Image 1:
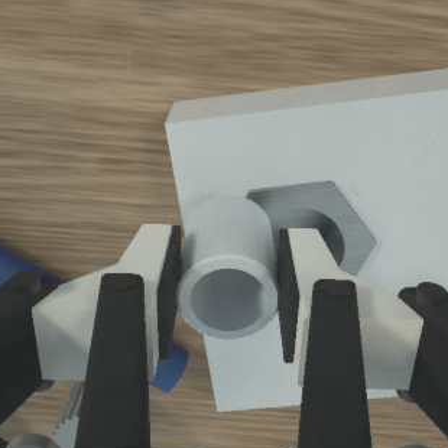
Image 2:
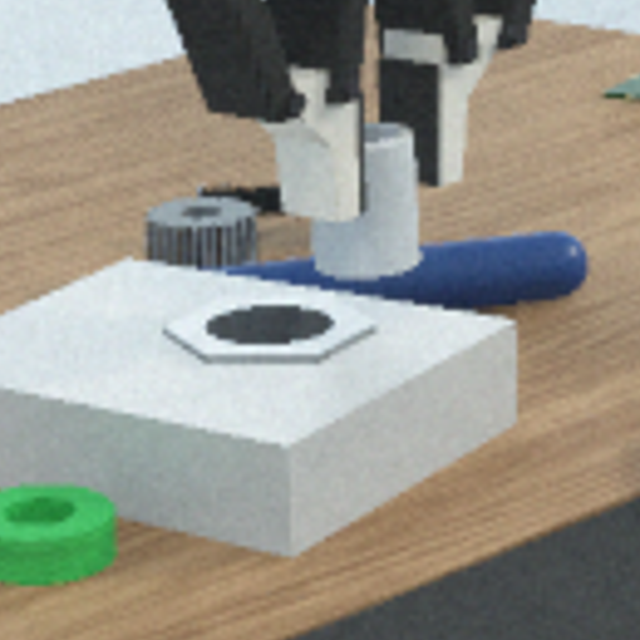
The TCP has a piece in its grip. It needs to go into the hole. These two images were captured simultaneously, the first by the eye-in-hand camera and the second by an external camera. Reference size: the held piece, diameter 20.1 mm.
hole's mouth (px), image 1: [296, 251]
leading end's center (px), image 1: [228, 233]
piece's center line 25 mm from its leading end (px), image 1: [228, 297]
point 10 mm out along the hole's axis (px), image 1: [300, 271]
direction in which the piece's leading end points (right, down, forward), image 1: [0.00, -0.44, 0.90]
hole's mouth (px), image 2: [268, 324]
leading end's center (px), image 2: [367, 263]
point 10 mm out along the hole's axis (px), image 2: [267, 276]
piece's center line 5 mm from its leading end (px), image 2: [365, 238]
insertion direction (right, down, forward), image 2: [0.10, 0.94, 0.32]
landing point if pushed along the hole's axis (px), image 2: [368, 310]
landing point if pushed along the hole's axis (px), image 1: [229, 215]

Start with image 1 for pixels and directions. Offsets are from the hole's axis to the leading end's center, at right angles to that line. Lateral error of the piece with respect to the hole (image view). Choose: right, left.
Left

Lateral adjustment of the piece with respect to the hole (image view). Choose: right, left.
Right

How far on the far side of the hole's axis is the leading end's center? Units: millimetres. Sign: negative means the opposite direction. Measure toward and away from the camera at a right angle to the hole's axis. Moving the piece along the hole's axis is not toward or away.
-12.1

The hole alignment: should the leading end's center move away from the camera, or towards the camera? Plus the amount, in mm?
away, 12.1 mm
